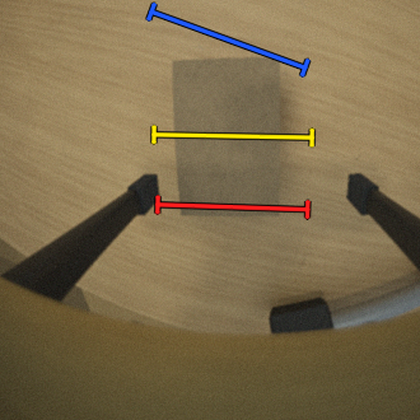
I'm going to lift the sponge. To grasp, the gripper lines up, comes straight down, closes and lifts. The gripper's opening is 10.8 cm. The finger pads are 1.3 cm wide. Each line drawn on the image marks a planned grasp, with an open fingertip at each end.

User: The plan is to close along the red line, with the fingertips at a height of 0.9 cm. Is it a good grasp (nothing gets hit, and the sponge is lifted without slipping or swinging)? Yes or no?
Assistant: Yes
